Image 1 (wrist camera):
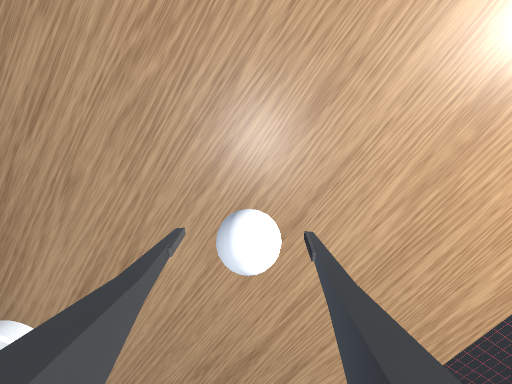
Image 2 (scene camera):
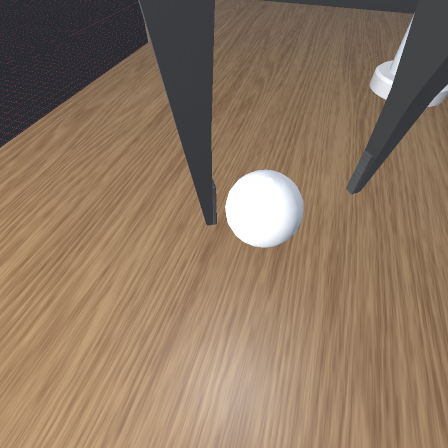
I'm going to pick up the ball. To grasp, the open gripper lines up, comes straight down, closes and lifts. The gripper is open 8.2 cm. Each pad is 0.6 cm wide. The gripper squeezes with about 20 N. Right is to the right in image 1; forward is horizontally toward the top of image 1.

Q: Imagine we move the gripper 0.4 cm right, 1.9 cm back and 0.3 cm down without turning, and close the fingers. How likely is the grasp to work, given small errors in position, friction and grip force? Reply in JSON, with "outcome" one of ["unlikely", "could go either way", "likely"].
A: {"outcome": "unlikely"}

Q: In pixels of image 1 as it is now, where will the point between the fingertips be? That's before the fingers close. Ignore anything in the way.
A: [250, 254]
